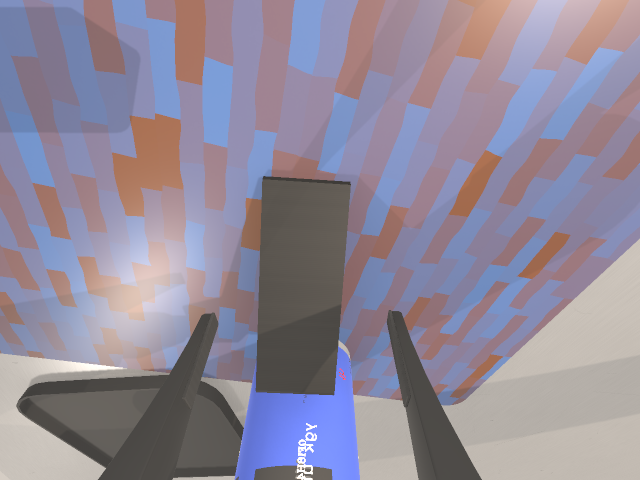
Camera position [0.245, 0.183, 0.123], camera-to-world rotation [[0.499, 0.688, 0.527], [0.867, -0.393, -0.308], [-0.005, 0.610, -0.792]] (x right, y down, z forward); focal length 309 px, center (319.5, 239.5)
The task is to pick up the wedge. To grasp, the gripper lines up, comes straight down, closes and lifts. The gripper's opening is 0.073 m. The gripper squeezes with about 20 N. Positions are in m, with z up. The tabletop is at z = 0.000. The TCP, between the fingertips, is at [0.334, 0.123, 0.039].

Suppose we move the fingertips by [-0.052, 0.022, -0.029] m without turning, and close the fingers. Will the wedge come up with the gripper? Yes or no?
No

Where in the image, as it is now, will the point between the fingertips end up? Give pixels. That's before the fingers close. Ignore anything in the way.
[282, 165]

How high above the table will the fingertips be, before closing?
0.009 m

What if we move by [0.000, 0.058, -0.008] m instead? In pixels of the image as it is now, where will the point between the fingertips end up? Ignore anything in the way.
[427, 253]

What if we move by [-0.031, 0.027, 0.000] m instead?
[320, 243]
